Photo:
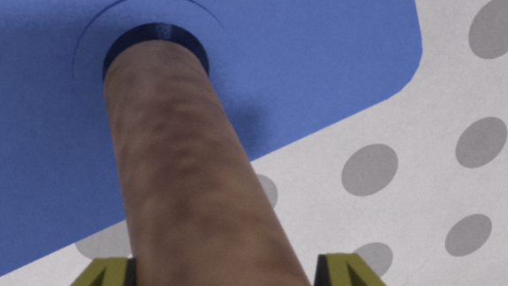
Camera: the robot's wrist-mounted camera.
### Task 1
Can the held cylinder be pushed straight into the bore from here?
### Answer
No. Move the held cylinder 0.9 mm right. Then slide it straight in.
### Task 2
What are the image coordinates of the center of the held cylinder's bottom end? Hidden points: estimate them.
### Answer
(154, 82)
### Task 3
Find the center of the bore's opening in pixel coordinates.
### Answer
(157, 73)
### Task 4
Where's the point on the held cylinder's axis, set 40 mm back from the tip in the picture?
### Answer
(211, 255)
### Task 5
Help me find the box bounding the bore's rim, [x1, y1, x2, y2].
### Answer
[102, 22, 209, 119]
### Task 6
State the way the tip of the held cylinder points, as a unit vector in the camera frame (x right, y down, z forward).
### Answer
[-0.31, -0.51, 0.80]
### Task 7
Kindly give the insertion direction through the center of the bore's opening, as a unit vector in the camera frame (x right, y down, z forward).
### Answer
[-0.32, -0.51, 0.80]
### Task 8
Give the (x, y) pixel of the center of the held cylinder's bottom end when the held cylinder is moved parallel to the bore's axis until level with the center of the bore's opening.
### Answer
(151, 73)
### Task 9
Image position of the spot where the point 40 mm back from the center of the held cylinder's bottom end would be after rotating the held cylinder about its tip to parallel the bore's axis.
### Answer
(215, 254)
